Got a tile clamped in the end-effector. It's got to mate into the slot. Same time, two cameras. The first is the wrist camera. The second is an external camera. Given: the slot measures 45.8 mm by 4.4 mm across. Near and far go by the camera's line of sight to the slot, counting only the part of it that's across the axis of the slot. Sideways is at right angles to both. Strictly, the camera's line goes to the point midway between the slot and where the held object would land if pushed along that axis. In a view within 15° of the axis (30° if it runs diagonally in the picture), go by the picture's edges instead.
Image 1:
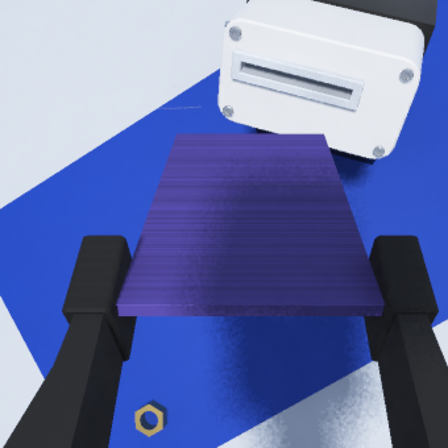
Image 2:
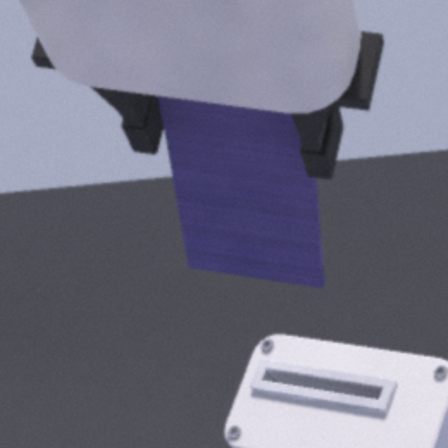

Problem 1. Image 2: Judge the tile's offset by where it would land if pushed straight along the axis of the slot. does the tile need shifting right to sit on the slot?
no

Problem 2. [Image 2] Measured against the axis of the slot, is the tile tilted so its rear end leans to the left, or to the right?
Right

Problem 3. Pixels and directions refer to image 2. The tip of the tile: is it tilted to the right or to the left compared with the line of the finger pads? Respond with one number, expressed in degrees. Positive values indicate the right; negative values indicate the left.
0

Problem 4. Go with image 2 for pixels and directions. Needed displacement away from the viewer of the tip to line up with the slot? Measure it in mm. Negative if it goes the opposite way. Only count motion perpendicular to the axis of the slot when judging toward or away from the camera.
-6

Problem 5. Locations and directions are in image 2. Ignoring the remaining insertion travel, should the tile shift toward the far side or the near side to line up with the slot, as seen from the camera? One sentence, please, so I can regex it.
It should shift toward the near side.

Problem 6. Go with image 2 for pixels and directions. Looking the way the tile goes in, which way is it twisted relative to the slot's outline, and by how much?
Counterclockwise, 9°

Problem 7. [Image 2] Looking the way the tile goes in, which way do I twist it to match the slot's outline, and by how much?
Clockwise, 9°
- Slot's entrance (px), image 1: (294, 81)
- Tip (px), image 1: (250, 137)
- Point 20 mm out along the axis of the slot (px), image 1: (282, 104)
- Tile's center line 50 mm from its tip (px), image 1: (250, 222)
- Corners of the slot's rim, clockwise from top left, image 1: (240, 61), (352, 90), (349, 100), (239, 72)
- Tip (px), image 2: (256, 275)
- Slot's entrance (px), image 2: (320, 383)
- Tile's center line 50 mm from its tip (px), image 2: (242, 170)
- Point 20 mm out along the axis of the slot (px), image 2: (298, 357)
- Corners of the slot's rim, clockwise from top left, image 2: (265, 368), (382, 387), (378, 399), (261, 379)
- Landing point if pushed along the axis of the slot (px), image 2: (325, 360)
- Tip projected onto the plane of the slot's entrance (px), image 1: (295, 58)

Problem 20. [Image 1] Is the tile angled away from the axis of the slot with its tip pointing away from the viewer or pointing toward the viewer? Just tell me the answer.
Away

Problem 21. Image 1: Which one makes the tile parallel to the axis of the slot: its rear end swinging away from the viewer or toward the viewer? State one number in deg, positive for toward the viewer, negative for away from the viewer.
-17
